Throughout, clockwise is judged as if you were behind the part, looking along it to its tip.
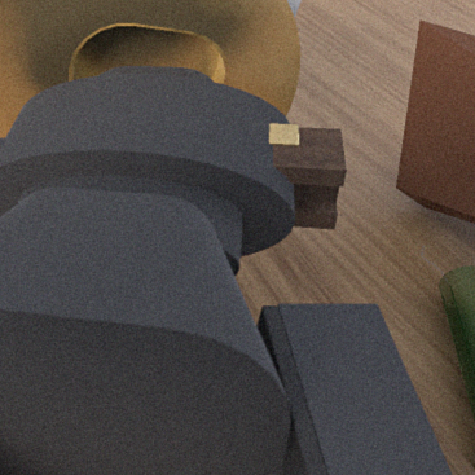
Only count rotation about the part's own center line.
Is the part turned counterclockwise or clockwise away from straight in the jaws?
Counterclockwise
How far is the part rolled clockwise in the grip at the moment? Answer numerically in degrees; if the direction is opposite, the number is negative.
-5
